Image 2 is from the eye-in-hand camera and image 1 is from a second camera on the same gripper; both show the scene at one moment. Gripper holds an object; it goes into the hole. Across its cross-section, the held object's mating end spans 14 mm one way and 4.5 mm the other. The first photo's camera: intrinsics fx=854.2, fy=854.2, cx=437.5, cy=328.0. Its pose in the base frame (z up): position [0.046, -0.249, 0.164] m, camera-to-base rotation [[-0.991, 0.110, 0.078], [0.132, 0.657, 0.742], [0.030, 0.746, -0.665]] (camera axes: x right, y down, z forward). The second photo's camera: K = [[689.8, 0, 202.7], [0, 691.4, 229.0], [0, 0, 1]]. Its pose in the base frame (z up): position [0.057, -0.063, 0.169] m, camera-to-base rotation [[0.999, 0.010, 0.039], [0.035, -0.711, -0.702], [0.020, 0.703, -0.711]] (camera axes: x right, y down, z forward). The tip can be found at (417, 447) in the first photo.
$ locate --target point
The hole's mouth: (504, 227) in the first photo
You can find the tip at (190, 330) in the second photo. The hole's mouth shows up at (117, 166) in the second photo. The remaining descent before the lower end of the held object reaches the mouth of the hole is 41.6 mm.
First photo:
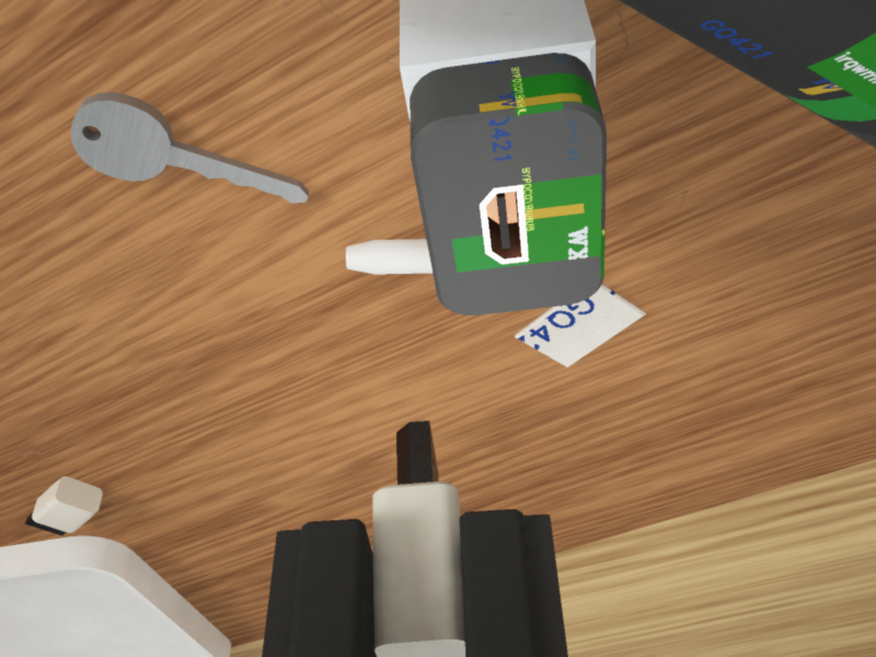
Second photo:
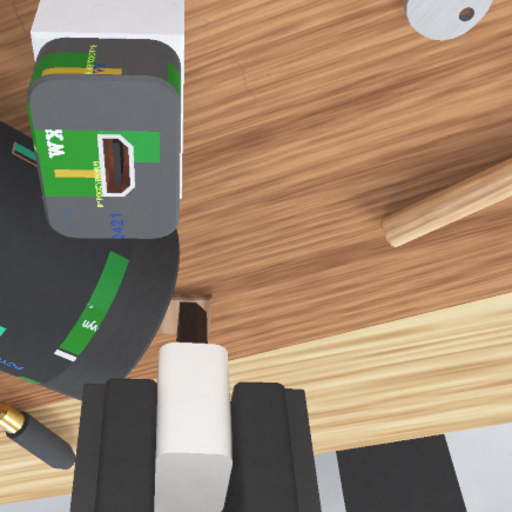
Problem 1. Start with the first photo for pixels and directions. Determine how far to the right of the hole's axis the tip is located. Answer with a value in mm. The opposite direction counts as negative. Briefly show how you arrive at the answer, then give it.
Tip at (417, 447), hole at (504, 227)
Gap along the axis ≈ 41.6 mm
Pushed straight in, it lands at (413, 235)
Its miss has a component of 90.8 px to the left
Scale that way ≈ 6.09 px/mm
Offset = 90.8 / 6.09 = 14.9 mm
=> -14.9
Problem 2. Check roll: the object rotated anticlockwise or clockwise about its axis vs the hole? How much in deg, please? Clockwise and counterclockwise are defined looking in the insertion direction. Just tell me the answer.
3° clockwise
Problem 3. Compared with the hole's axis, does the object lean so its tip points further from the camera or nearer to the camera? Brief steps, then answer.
If it were straight, the object would be seen about 56° from end-on
It's seen about 61° from end-on
Its back end leans 61 - 56 = 5° further from the camera, so its tip points nearer to the camera
=> Nearer
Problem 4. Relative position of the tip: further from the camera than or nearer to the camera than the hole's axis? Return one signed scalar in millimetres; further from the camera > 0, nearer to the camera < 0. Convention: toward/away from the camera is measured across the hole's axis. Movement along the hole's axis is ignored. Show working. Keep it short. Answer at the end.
The first photo: tip at (417, 447), hole at (504, 227)
The second photo: tip at (190, 330), hole at (117, 166)
Let g be the gap along the axis, d the offset away from the first photo's camera, and s the offset to the right in the first photo
s ≈ -14.9 mm
In the first photo it looks 27.3 mm out along the axis: 0.67 g + 0.74 d + 0.06 s = 27.3
In the second photo it looks 25.4 mm out along the axis: 0.64 g - 0.77 d + 0.06 s = 25.4
Solving: g = 41.6 mm, d = 0.4 mm
=> 0.4
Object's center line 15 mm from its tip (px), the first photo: (421, 556)
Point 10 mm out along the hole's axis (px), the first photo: (509, 269)
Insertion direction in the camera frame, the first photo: [-0.03, -0.75, 0.67]
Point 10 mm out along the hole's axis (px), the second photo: (113, 199)
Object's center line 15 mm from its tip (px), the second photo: (190, 407)
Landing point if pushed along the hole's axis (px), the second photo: (189, 169)
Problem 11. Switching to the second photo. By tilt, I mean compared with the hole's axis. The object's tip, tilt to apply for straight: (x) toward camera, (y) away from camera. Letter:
x
